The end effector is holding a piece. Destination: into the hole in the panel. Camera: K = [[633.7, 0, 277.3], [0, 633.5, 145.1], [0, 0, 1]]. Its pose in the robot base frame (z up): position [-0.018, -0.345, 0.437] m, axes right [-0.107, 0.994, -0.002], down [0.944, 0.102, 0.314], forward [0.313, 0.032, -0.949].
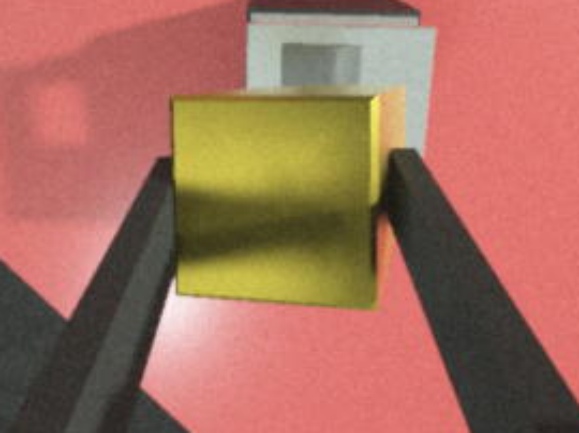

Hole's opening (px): [320, 83]
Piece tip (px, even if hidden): [349, 139]
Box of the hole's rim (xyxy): [279, 42, 363, 123]
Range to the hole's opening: 31.6 cm
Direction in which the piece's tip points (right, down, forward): [0.24, -0.11, 0.97]
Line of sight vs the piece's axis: 9 deg
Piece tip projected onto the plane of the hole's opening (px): [329, 81]
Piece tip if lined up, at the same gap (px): [337, 143]
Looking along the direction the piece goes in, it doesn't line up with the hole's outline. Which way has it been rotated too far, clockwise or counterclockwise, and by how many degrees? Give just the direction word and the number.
counterclockwise 3
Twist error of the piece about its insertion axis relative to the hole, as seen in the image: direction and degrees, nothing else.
counterclockwise 3°
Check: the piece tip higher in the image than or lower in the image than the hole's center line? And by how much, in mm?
1.4 mm higher
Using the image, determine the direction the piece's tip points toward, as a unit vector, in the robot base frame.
[0.17, 0.25, -0.95]
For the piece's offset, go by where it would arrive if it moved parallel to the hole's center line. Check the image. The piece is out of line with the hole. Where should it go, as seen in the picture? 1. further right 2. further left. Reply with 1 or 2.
2
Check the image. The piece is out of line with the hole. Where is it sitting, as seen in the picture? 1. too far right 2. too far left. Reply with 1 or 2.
1
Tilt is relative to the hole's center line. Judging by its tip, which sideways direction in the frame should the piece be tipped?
Left
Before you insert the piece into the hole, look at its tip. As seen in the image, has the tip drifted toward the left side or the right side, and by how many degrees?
The right side, 14 degrees
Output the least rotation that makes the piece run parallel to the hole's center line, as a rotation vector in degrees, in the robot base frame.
[-15, 10, 0]
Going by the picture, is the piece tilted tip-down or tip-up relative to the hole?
tip-down
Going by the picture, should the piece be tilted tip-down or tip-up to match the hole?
tip-up
